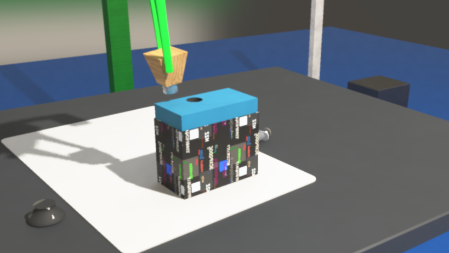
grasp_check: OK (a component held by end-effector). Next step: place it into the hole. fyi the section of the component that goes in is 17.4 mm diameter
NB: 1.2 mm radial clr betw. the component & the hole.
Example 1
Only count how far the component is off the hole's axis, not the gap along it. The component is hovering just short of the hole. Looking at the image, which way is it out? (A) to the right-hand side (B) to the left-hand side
B

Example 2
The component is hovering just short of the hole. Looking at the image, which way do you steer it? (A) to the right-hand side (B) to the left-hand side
A

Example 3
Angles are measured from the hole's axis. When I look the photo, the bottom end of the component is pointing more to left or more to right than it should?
right

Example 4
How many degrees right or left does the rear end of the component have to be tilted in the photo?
5° right.
